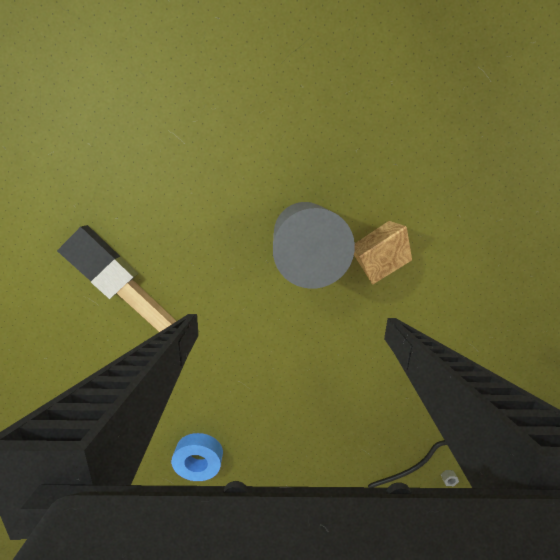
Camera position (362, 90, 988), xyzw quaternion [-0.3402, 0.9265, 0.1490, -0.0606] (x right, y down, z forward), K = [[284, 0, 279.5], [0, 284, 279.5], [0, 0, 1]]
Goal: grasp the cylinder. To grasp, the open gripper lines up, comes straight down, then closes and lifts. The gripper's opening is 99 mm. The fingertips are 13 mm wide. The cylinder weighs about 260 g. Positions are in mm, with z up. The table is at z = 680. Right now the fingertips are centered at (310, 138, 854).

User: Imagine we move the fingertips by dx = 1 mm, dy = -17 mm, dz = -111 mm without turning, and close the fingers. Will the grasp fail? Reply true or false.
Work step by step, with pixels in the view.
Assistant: Open fingertips: (241, 251) and (353, 254)
Their height above the table: 63 mm
Way in: clear.
The fingers overlap it by 22 mm from their tips.
Width at the pads: 65 mm
Once gripped, the pads press on it about 5° from head-on.
Weight: about 260 g
Center of mass: (308, 240), 8 mm horizontally from the middle of where it's gripped
The pads can hold that.
Answer: false

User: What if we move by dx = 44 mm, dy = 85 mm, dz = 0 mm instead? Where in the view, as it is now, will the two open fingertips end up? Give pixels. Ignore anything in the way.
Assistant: (46, 383) and (223, 386)

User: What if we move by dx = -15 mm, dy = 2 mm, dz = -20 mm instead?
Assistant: (224, 325) and (387, 328)

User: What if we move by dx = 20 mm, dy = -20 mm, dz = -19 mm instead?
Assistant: (198, 263) and (375, 267)

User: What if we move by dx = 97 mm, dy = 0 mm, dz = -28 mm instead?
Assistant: (63, 197) and (246, 202)
